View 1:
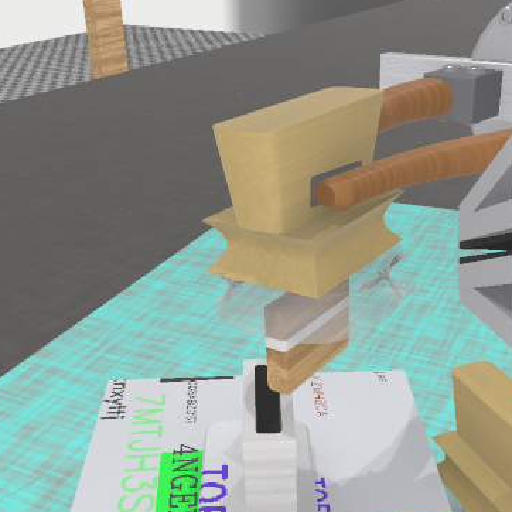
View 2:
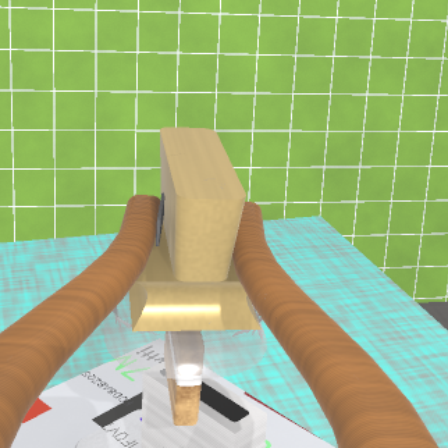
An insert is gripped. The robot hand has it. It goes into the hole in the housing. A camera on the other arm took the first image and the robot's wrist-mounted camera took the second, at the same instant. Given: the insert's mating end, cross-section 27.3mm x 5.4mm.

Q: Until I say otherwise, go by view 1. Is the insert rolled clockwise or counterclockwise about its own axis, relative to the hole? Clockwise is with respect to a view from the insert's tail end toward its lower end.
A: clockwise
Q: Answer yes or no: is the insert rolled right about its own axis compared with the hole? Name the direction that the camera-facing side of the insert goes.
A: no
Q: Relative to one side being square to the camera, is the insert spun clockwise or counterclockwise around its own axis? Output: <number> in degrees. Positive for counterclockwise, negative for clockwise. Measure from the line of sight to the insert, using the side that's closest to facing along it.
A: -32
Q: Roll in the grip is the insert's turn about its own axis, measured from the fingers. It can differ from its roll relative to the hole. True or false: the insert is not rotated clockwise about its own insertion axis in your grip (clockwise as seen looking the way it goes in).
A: True
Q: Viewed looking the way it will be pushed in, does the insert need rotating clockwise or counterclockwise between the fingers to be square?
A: clockwise
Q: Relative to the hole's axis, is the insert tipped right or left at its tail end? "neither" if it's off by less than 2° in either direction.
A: neither
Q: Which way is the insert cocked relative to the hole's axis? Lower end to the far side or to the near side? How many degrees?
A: 2° to the near side
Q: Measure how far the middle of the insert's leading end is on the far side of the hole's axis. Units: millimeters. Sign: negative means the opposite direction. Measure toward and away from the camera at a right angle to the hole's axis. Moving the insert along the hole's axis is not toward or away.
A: 2.5
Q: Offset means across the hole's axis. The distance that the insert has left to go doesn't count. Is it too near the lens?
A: No
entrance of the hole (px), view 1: x=267, y=396
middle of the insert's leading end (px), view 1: x=310, y=366
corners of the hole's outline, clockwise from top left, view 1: x=254, y=365, x=277, y=364, x=282, y=433, x=255, y=433
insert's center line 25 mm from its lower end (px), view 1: x=308, y=262
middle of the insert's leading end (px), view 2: x=179, y=389
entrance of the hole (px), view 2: x=202, y=391
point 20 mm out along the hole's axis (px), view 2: x=206, y=318
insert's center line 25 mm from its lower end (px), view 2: x=187, y=293
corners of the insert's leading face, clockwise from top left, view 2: x=163, y=357, x=184, y=356, x=197, y=425, x=173, y=426
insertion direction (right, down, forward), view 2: [-0.05, 0.97, 0.25]
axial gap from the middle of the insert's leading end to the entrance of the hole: 6.3 mm
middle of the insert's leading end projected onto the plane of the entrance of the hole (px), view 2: x=178, y=412
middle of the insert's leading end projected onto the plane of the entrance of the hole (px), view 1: x=310, y=389
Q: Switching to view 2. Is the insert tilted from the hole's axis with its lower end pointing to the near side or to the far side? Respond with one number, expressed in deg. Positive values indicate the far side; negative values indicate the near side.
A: 1
